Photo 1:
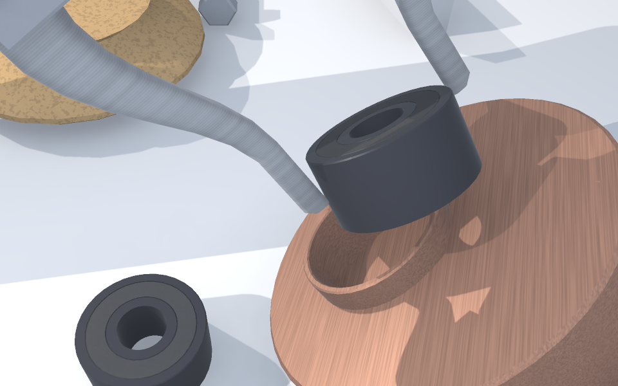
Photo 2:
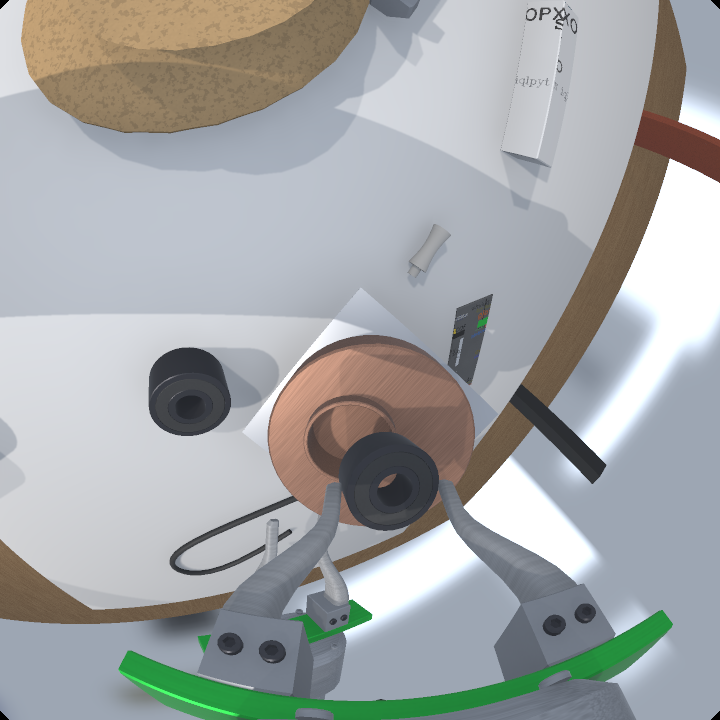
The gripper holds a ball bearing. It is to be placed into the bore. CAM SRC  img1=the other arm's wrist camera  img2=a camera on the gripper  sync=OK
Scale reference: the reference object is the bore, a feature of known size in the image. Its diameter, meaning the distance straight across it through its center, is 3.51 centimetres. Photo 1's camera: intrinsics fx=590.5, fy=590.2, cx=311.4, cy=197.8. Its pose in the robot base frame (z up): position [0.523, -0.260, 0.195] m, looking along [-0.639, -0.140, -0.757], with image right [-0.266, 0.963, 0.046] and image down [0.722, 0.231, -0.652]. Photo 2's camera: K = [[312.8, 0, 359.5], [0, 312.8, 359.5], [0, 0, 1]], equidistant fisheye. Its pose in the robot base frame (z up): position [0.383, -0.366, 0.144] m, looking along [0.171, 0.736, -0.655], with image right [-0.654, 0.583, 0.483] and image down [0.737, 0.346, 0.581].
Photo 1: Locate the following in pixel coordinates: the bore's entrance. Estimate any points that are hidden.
(366, 227)

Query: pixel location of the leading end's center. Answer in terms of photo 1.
(407, 189)

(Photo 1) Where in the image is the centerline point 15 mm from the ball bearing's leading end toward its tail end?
(379, 130)

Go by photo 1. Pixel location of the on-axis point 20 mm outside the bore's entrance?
(319, 172)

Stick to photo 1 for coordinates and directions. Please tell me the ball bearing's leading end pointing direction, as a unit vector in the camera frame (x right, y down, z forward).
[0.45, 0.84, 0.32]

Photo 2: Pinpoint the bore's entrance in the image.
(350, 445)

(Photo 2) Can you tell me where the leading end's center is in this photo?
(381, 472)

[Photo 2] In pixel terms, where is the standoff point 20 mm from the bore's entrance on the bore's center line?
(348, 472)

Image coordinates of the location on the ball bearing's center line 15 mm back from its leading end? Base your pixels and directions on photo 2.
(393, 488)

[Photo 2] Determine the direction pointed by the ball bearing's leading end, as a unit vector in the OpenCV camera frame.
[-0.22, -0.04, 0.98]

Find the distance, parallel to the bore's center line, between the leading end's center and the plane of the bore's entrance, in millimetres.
6.9 mm

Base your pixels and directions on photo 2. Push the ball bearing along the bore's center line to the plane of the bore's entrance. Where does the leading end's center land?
(380, 463)

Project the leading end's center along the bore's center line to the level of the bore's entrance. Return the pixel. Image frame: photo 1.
(422, 208)

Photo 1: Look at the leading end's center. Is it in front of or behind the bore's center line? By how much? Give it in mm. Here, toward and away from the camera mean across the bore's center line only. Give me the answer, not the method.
In front, 8.1 mm

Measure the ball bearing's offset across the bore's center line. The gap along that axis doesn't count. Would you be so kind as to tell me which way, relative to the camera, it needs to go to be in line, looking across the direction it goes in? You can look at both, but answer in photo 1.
Away from the camera

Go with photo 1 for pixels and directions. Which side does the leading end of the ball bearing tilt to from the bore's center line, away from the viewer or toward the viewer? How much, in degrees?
Toward, 12 degrees

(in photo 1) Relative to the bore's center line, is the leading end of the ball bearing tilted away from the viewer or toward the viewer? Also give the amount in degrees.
Toward, 12 degrees

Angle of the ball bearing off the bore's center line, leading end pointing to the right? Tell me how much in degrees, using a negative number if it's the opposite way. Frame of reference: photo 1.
-12

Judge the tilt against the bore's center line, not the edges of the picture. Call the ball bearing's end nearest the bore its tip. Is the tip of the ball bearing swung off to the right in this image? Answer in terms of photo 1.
No.

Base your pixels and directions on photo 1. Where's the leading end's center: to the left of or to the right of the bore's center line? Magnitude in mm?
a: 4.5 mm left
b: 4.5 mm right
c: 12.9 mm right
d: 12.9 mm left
c

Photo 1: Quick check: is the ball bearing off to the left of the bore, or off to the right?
It's off to the right.

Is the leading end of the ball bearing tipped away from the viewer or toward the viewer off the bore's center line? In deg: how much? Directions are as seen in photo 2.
Away, 11 degrees

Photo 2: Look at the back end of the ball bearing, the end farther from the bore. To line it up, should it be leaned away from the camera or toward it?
Away
